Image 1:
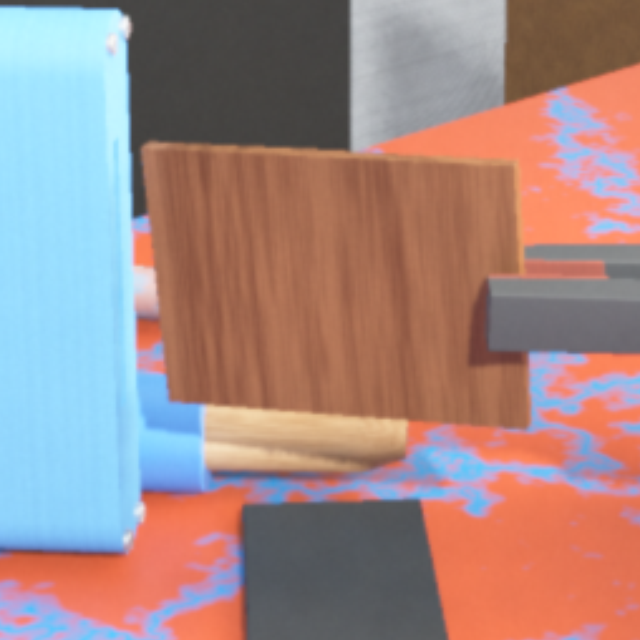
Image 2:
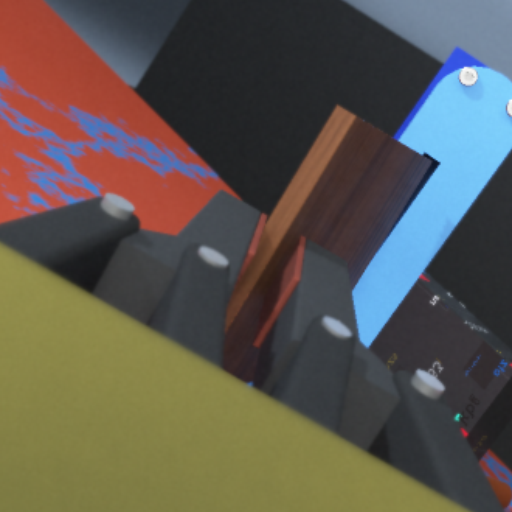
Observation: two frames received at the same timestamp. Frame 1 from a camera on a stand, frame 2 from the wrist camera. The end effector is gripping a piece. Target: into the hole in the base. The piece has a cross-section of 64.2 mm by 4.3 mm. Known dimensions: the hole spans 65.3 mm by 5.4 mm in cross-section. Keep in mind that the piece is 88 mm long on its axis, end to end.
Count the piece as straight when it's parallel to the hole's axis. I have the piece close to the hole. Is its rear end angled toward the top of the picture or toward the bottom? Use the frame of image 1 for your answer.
Bottom
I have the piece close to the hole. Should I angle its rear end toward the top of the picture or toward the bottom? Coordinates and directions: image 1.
Top
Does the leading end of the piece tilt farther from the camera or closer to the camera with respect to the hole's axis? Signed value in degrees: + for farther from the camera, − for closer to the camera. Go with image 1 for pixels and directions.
14
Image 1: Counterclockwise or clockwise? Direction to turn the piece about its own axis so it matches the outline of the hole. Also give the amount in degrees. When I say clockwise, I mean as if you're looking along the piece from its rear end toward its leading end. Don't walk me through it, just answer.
clockwise, 4°
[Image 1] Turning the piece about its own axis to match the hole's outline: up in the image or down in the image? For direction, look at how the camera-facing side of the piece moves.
up
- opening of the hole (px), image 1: [120, 273]
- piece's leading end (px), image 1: [158, 274]
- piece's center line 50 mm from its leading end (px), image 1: [361, 287]
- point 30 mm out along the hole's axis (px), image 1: [248, 277]
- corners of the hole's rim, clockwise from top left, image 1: [117, 136], [126, 398], [122, 407], [113, 142]
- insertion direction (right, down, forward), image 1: [-1.00, -0.03, 0.05]
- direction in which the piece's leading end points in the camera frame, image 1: [-0.96, -0.05, 0.28]
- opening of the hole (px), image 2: [366, 251]
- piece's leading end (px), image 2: [364, 257]
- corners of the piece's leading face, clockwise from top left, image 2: [419, 153], [432, 161], [310, 358], [298, 349]
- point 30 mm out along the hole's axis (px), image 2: [358, 272]
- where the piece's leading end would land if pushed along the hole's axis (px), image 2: [366, 251]
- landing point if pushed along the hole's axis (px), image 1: [120, 273]
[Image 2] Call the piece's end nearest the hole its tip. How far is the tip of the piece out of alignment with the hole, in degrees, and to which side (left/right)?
10 degrees, right
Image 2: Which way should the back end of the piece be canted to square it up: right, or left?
It should be canted right.
